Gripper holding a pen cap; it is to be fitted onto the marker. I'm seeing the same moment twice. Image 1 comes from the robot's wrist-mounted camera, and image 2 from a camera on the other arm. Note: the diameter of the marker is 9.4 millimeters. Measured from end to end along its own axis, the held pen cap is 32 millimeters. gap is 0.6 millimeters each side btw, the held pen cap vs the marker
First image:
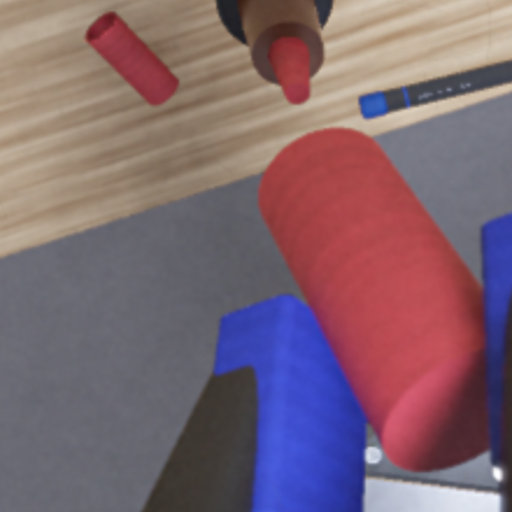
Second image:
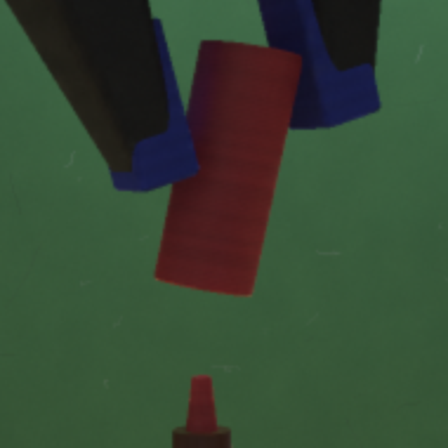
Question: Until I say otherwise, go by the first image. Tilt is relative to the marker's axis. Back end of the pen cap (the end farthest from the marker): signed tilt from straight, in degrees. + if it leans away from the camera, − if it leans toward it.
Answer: -1.9°
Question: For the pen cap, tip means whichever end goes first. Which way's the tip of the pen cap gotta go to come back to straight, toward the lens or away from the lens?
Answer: Toward
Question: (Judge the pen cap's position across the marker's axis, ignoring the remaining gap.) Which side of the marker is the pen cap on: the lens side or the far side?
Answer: the far side
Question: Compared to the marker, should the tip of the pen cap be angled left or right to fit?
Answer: Right.
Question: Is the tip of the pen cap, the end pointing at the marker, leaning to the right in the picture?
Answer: No
